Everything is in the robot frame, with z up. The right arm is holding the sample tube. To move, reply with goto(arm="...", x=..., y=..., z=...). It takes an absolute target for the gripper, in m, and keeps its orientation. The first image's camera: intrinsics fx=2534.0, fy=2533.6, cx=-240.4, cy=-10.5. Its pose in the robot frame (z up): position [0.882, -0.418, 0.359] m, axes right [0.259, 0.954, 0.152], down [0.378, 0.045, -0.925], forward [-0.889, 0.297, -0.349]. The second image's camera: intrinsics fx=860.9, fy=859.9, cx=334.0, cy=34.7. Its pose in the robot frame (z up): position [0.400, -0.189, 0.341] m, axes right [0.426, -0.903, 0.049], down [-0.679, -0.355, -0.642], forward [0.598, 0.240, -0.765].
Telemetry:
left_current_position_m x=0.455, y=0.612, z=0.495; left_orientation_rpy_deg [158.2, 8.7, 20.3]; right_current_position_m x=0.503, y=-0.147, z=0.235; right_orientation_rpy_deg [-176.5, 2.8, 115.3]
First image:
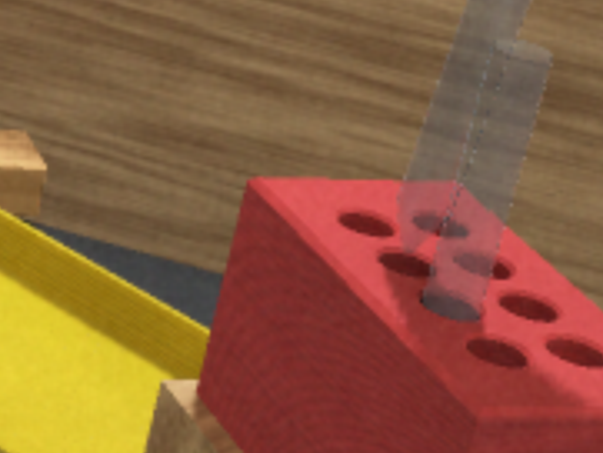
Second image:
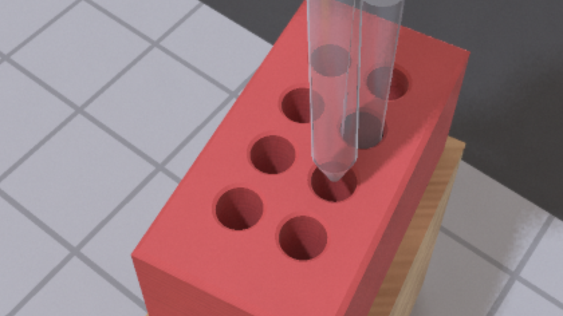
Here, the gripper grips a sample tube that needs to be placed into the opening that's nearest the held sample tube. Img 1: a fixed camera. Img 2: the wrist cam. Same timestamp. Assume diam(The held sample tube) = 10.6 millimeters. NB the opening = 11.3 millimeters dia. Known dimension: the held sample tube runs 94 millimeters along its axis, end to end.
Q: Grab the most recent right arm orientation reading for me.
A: [-176.5, 2.8, 115.3]
